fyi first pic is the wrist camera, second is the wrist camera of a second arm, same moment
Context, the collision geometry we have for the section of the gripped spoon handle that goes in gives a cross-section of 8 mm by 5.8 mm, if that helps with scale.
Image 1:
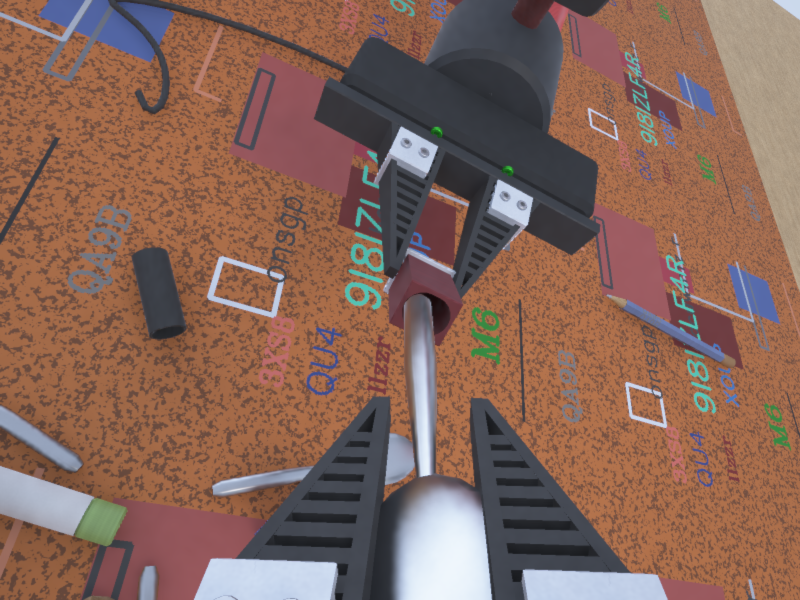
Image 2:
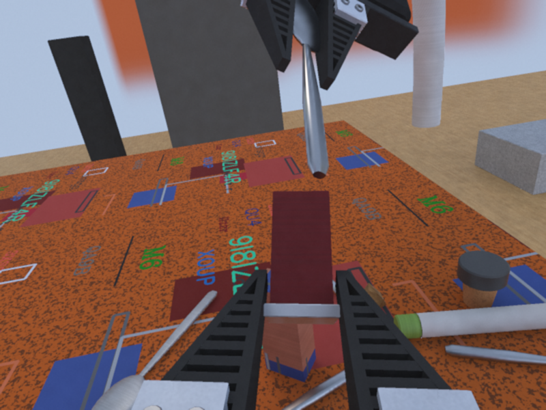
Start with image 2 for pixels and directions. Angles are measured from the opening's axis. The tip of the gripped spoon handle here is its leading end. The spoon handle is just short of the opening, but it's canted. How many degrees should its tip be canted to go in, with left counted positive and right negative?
+3°
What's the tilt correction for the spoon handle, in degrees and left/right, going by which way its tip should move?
3° left
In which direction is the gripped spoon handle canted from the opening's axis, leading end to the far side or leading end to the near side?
Near side
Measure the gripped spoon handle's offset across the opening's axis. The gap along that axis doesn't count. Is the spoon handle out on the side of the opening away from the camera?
No
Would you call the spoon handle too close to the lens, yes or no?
Yes
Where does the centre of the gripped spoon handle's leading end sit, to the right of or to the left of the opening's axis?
Right
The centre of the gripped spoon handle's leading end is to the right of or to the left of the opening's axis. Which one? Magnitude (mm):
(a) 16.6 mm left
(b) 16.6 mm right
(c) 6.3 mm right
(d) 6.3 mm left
c
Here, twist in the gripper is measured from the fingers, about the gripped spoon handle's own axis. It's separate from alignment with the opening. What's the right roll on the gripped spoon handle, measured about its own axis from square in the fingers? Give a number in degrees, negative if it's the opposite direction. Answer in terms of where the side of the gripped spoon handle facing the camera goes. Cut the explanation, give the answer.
15
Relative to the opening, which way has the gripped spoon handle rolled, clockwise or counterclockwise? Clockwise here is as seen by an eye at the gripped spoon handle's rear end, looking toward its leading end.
Counterclockwise
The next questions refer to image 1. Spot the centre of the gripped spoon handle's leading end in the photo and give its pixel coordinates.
[417, 299]
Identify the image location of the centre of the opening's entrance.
[426, 314]
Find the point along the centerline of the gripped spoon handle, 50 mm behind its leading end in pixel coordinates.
[422, 406]
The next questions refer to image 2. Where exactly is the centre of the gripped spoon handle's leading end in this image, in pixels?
[319, 175]
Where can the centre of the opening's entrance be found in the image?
[300, 200]
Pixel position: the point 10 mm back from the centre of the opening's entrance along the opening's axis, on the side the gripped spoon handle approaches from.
[300, 174]
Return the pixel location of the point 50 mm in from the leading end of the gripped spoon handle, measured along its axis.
[309, 77]
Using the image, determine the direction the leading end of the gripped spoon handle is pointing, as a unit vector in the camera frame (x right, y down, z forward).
[0.01, 0.84, -0.54]
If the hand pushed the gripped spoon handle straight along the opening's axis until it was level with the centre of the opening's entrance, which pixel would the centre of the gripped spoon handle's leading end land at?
[319, 194]
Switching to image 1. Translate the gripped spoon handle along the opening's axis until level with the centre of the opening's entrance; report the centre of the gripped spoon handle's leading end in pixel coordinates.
[415, 292]
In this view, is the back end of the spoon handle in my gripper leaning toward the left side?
Yes
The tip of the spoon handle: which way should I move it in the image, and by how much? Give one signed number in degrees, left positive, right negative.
3°
